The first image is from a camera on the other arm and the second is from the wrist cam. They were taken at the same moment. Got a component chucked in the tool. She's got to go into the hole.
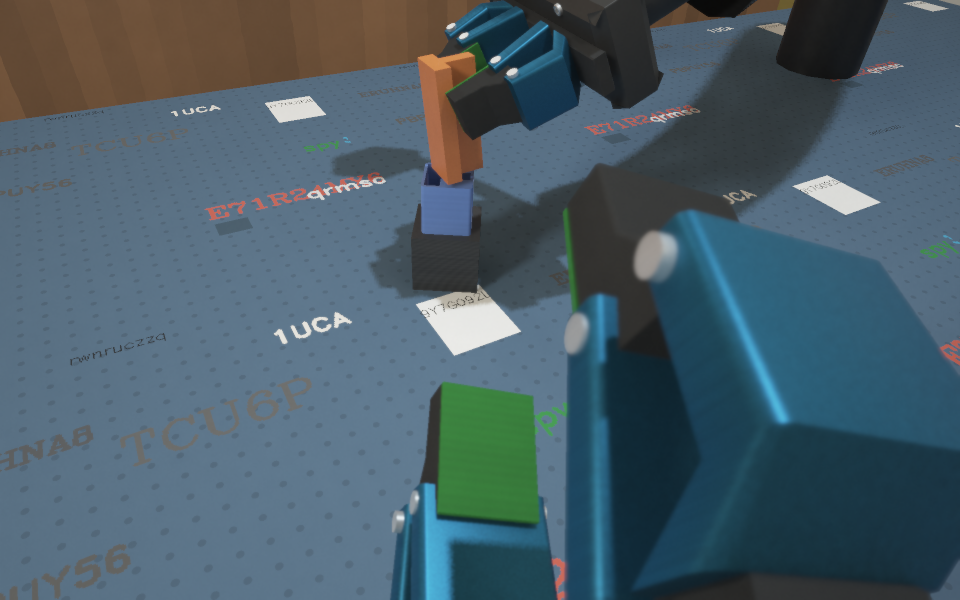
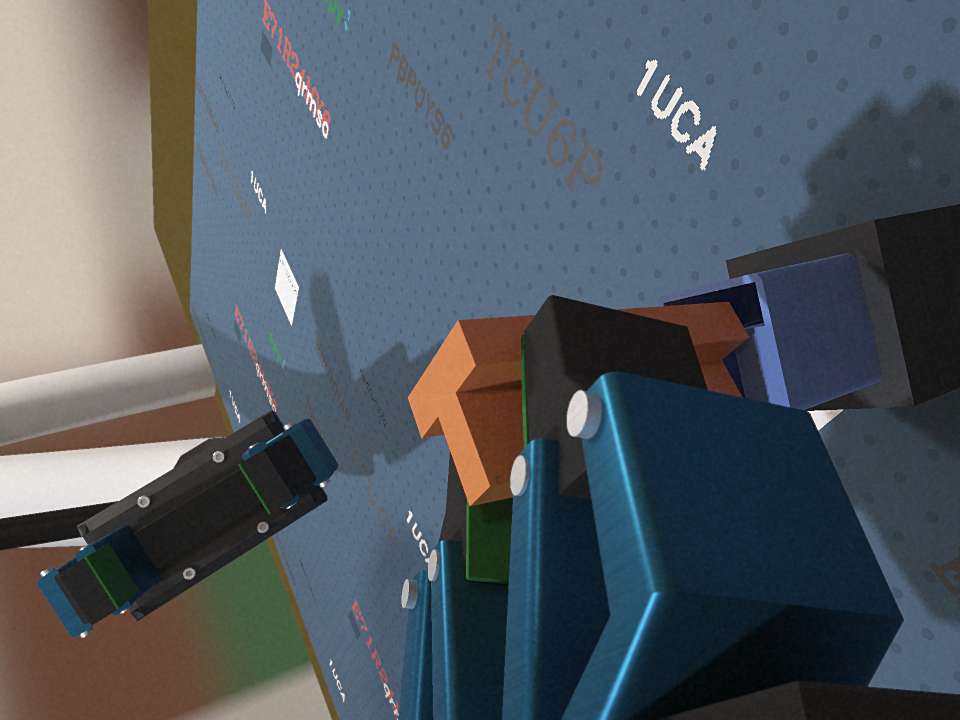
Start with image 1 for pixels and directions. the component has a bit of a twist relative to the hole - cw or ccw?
ccw

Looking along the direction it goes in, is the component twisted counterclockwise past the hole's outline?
Yes.

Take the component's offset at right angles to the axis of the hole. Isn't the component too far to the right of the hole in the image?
Yes

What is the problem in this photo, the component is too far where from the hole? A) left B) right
B

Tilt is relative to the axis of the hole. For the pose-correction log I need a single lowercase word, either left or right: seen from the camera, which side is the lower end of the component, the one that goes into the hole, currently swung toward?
right

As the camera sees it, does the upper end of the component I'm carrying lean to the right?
No

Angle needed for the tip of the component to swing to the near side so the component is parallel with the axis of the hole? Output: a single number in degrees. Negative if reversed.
-1
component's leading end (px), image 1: [460, 170]
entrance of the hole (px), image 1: [448, 175]
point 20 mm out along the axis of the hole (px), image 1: [448, 136]
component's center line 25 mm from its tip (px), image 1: [455, 120]
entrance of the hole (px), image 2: [719, 352]
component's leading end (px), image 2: [718, 386]
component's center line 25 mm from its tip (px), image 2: [607, 403]
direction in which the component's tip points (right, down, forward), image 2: [0.86, -0.09, 0.51]
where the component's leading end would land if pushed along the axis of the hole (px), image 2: [728, 383]
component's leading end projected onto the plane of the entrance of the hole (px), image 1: [460, 175]
